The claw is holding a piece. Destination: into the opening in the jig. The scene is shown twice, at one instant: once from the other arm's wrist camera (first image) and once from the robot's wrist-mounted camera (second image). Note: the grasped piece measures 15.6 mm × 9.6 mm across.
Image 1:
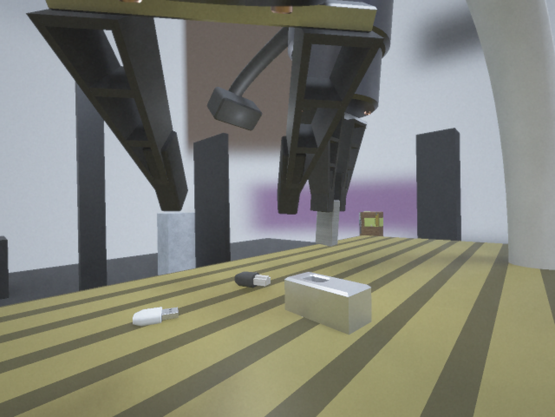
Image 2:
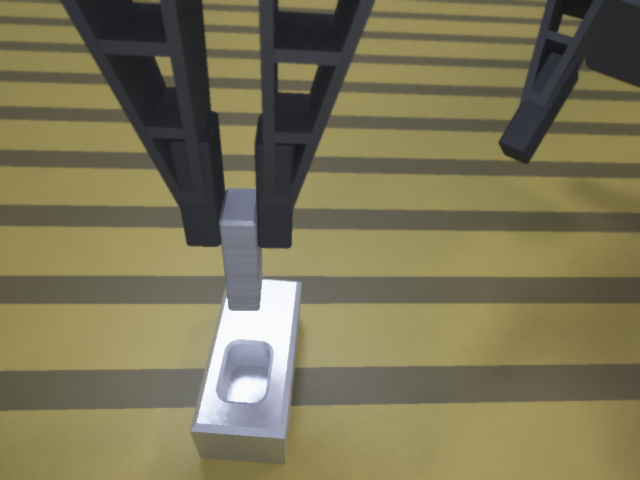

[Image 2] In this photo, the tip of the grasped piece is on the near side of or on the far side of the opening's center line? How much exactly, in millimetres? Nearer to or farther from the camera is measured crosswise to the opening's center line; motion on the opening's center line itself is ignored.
far side, 11 mm
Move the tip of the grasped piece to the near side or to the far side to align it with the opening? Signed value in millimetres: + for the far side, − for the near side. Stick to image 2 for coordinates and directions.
-11
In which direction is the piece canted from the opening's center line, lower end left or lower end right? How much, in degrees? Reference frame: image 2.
left, 1°
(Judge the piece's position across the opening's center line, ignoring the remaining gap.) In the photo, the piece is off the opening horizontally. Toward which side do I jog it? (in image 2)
The left side
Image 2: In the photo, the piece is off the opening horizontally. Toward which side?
The right side
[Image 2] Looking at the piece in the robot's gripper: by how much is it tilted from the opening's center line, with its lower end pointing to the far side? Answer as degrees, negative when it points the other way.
-5
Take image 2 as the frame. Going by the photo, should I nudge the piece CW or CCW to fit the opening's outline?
Nudge it 5° CW.
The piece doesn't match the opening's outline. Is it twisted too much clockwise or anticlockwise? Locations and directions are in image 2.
anticlockwise
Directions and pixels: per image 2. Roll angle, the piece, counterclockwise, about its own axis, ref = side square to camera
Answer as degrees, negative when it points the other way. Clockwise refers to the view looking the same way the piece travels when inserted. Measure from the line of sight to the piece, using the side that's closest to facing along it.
-8
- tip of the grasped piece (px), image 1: (326, 244)
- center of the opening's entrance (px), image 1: (315, 278)
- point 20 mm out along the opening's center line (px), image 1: (315, 253)
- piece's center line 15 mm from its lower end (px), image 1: (327, 225)
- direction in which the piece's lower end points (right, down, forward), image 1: [-0.04, 1.00, 0.07]
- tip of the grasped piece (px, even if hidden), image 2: (246, 293)
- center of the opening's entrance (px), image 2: (245, 370)
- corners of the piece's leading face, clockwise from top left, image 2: (236, 277), (260, 277), (257, 310), (231, 310)
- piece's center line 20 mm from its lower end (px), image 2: (243, 246)
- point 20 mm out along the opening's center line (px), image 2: (241, 339)
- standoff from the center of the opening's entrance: 29 mm
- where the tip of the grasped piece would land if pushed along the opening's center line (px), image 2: (251, 341)
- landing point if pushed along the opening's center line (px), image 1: (326, 280)
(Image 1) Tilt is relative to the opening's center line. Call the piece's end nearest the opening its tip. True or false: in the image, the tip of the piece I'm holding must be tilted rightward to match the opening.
True
